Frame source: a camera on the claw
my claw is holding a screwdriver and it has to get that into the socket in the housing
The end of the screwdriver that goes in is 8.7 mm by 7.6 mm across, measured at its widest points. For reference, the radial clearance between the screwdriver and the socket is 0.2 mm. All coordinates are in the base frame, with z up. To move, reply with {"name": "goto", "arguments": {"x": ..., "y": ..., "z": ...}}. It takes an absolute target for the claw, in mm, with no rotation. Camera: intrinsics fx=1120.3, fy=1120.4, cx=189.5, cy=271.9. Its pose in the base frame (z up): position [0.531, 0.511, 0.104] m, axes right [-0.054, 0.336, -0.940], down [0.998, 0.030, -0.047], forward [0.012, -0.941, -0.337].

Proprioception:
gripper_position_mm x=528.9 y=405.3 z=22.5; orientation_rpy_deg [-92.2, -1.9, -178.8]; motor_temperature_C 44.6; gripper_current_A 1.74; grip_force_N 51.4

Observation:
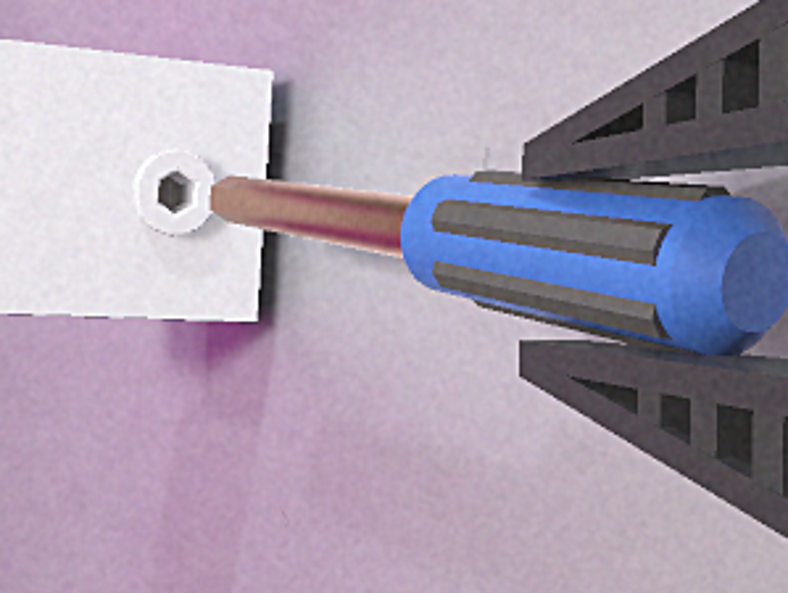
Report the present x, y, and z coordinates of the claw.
x=528.9 y=405.3 z=22.5
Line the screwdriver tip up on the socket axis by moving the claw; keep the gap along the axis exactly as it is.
{"name": "goto", "arguments": {"x": 527.3, "y": 405.3, "z": 22.3}}
